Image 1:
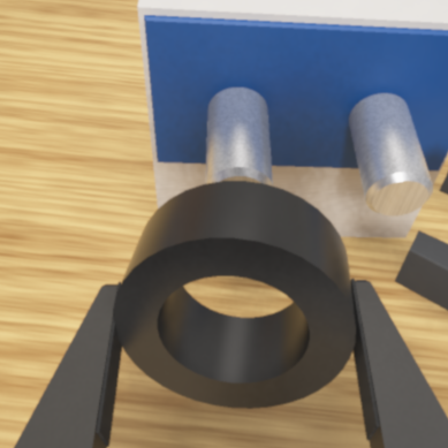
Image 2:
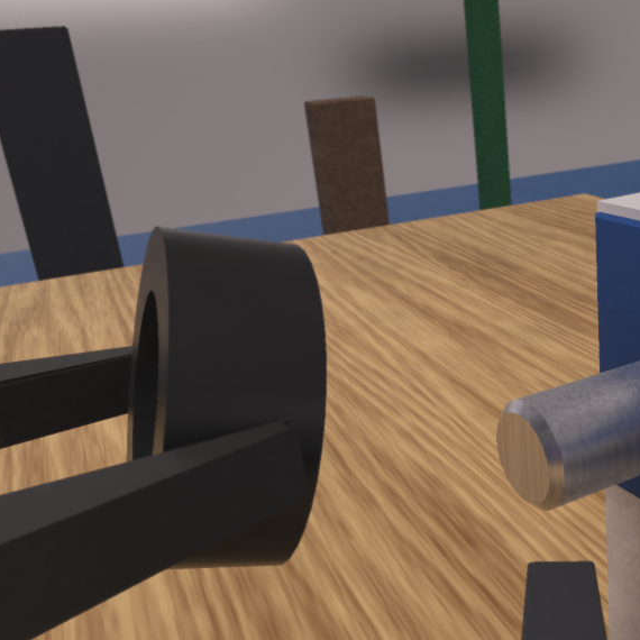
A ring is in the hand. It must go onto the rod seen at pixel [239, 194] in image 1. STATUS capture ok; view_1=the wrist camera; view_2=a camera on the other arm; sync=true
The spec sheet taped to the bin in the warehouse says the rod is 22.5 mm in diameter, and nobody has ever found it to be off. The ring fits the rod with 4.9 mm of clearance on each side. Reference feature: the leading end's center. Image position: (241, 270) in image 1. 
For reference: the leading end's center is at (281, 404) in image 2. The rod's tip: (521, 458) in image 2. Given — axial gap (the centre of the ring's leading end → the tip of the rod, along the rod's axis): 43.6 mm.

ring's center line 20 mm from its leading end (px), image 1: (232, 332)
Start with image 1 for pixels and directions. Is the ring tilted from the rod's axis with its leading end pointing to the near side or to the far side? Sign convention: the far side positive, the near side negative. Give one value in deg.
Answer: 17.0
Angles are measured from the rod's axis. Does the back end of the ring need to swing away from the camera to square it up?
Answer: Yes
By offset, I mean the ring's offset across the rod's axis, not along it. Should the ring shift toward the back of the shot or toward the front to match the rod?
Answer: Toward the back
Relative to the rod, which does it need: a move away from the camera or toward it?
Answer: away
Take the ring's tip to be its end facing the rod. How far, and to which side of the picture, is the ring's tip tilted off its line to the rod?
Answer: 6.2° to the right
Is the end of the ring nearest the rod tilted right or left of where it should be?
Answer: right
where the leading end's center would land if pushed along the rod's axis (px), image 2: (510, 341)
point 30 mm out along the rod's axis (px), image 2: (379, 508)
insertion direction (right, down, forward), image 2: [0.84, -0.26, 0.48]
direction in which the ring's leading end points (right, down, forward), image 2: [0.88, 0.05, 0.47]
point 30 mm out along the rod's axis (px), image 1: (240, 273)
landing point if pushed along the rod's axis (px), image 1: (239, 143)
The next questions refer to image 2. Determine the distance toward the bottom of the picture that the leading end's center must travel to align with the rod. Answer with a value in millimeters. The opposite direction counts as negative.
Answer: 21.6
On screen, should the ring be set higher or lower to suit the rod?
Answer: lower
